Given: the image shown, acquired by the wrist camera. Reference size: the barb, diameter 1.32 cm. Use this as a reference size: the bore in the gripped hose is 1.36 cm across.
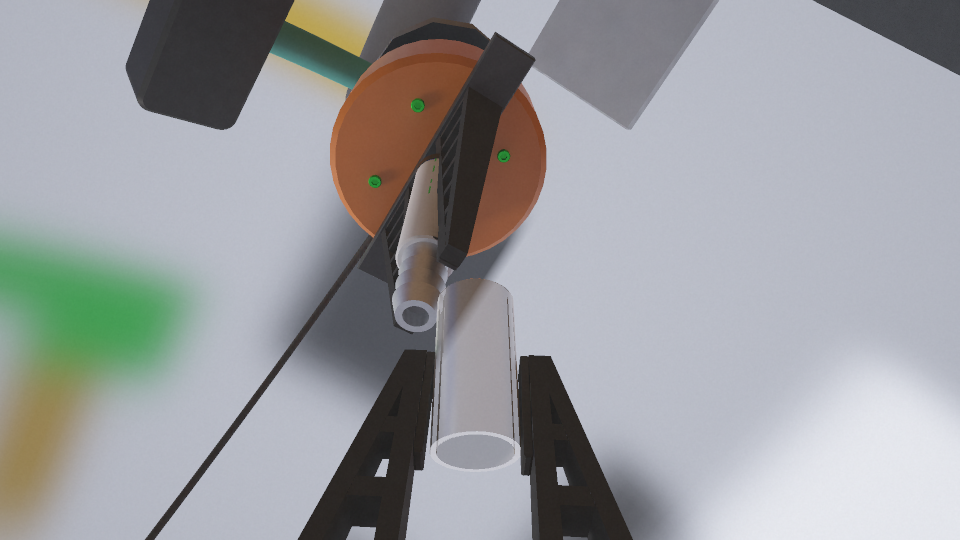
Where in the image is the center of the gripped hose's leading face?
(475, 302)
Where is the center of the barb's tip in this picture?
(415, 316)
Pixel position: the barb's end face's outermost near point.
(417, 300)
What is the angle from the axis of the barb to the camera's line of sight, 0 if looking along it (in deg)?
41
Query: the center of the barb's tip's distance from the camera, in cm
14.8 cm
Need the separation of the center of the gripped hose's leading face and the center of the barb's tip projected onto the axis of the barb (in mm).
14
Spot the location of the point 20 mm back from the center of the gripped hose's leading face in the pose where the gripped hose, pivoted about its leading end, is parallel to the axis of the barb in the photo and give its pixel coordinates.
(471, 372)
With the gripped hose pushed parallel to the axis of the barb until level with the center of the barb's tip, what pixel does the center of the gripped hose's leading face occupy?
(477, 263)
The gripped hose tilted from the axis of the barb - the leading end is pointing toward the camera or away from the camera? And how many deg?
12° toward
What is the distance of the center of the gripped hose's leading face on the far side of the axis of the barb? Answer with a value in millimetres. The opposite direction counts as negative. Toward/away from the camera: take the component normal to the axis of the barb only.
-18
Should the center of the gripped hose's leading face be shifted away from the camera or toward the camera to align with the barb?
away
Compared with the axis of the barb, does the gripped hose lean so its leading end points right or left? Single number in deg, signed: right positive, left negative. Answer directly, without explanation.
-3
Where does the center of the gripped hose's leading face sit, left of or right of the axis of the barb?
right
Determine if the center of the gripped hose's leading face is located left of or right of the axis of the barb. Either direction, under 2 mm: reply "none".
right
